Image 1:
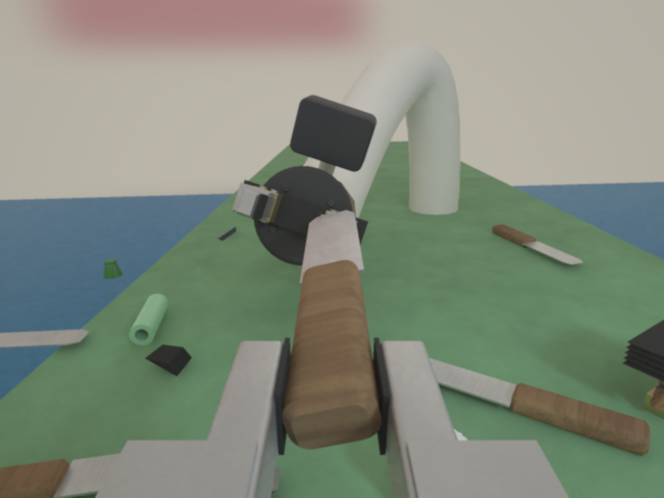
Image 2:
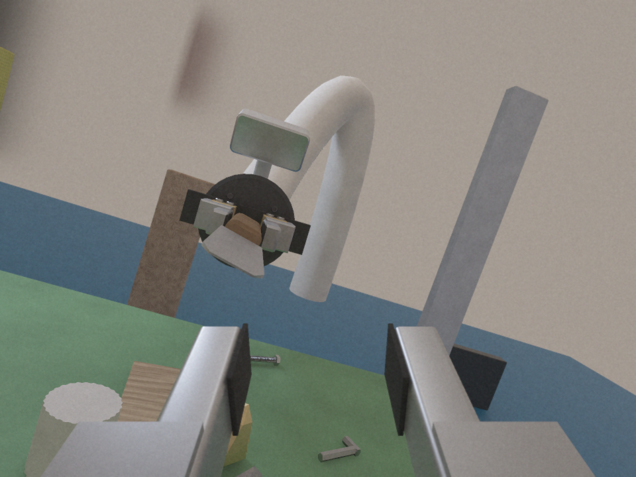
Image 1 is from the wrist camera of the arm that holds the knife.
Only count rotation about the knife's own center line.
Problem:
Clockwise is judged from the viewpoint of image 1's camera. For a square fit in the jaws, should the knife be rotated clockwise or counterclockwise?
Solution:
Clockwise
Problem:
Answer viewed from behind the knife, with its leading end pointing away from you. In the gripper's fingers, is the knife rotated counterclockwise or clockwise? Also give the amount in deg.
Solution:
14° counterclockwise
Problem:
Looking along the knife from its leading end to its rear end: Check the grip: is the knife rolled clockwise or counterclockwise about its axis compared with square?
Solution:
Clockwise
